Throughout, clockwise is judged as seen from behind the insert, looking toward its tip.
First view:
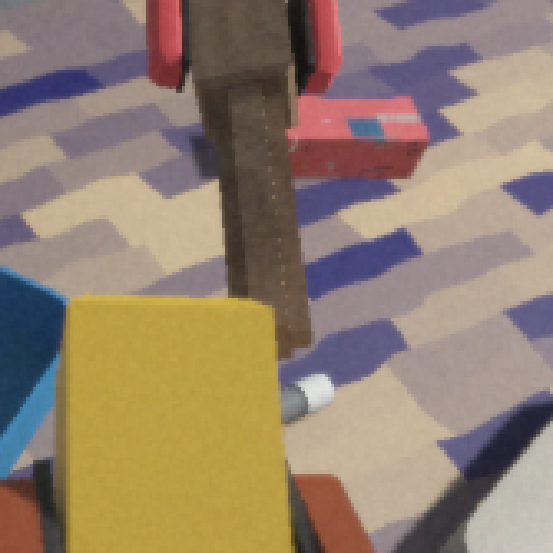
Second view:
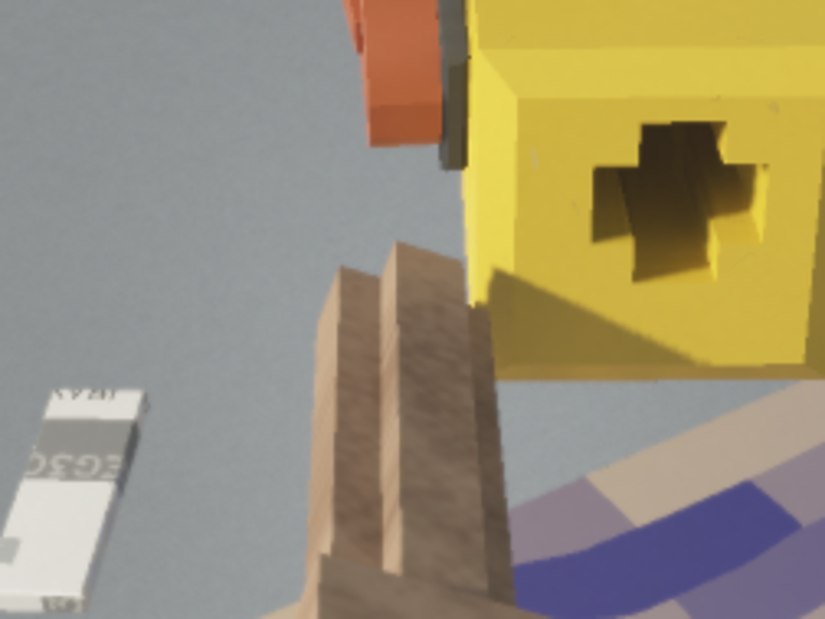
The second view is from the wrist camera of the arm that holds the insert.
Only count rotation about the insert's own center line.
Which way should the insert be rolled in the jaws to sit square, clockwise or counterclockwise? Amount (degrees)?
20 degrees counterclockwise
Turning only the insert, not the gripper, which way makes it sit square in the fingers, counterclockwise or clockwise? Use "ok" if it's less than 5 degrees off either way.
Counterclockwise
